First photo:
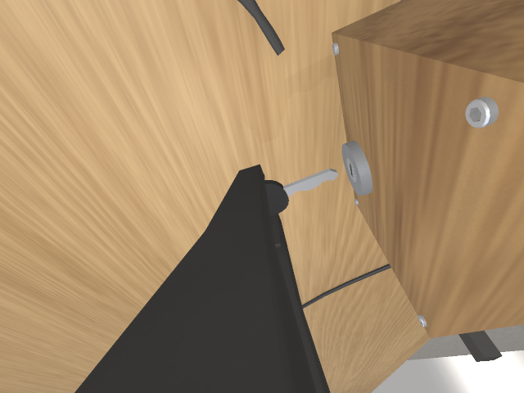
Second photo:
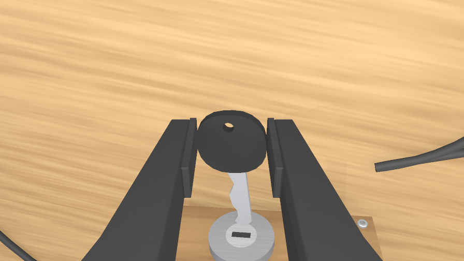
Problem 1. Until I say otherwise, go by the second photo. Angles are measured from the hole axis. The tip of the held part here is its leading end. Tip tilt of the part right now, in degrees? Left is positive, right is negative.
-4°
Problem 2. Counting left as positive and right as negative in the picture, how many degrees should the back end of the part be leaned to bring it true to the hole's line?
-4°
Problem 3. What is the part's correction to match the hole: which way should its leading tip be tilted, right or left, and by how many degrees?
Left, 4 degrees
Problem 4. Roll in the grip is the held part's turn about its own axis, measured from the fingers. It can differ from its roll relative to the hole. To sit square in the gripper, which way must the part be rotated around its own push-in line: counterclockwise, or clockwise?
It must be rotated counterclockwise, by 9 degrees.
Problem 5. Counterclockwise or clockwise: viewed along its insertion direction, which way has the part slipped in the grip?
It has slipped clockwise in the grip.
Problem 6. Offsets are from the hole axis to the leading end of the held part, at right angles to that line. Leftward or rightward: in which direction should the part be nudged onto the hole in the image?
Leftward
